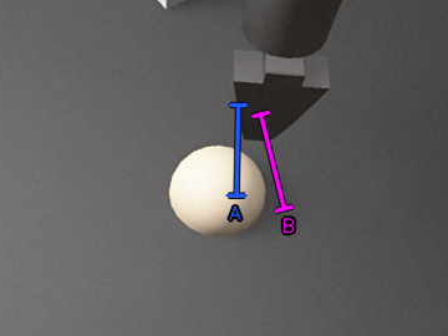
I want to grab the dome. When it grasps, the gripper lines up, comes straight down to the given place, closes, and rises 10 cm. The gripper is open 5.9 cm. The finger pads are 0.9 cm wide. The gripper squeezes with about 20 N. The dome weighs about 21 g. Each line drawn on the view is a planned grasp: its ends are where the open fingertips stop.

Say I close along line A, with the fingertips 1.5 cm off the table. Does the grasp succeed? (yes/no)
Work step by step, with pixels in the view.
Open fingertips: (236, 195) and (238, 105)
Way in: a finger hits the dome at (231, 185).
Answer: no
